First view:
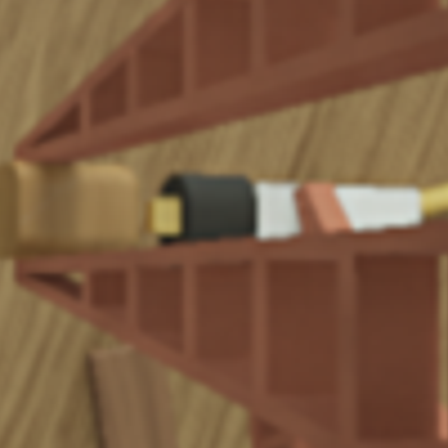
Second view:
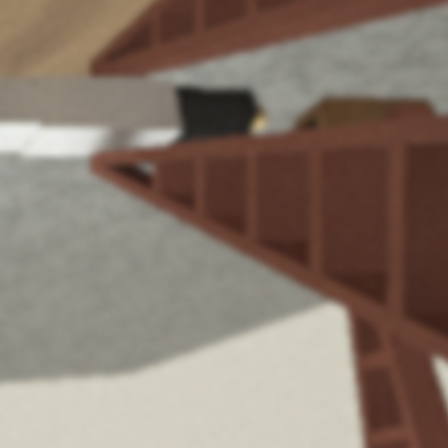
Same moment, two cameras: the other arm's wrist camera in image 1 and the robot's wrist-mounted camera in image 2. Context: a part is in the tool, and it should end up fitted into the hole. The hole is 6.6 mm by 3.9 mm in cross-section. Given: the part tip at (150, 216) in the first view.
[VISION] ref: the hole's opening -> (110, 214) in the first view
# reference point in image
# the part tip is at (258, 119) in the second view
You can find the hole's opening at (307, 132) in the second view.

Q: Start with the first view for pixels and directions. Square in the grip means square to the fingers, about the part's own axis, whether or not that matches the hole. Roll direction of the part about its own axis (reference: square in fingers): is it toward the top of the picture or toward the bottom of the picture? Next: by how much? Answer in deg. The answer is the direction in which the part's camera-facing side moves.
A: Can't tell exactly from this view: probably between 6 degrees up and 29 degrees down. I'd look again from closer, or from another side.
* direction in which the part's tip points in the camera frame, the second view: [0.96, -0.01, 0.27]
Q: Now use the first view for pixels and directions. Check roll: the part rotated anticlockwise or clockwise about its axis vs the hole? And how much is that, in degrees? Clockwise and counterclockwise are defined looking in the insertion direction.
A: Can't tell exactly from this view: somewhere between 15 degrees clockwise and 21 degrees anticlockwise. I'd look again from closer, or from another side.
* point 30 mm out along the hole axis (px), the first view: (250, 218)
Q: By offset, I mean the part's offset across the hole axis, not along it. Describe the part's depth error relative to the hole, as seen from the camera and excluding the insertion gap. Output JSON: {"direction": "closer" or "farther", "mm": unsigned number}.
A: {"direction": "farther", "mm": 2.7}
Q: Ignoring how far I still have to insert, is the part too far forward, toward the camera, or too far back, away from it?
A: It's too far back.
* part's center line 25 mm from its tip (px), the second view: (139, 117)
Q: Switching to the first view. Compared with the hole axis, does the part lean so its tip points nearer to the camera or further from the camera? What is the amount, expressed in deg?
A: 0 degrees
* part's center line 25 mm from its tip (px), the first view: (262, 219)
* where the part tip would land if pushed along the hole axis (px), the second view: (304, 120)
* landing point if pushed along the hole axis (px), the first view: (102, 215)
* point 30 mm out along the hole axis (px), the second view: (167, 130)
